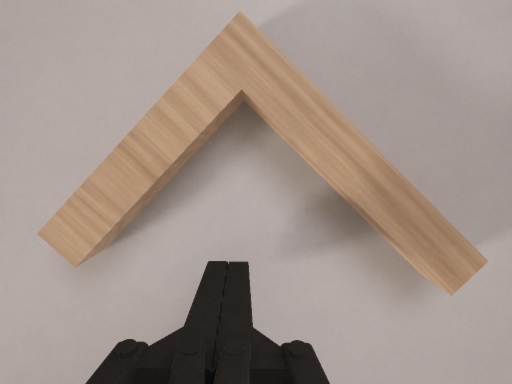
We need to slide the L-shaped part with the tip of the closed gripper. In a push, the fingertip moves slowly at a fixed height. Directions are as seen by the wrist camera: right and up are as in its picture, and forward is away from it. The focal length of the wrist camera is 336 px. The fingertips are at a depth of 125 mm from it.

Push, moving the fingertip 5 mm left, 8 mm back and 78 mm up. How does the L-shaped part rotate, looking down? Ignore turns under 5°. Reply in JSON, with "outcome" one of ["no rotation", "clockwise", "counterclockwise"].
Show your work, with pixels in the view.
The push goes from (228, 282) to (211, 63).
In the view, it goes mostly up.
The center of mass is at (261, 160).
The push's line passes left of the center of mass.
Pushing up, left of the center of mass, turns it clockwise.
Answer: {"outcome": "clockwise"}
